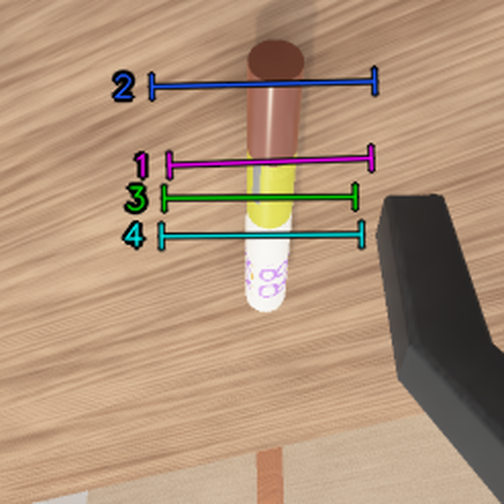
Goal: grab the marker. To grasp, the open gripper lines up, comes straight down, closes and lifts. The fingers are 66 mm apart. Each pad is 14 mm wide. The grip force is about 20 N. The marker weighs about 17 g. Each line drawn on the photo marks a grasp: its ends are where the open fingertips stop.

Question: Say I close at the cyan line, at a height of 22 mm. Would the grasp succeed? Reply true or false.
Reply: false
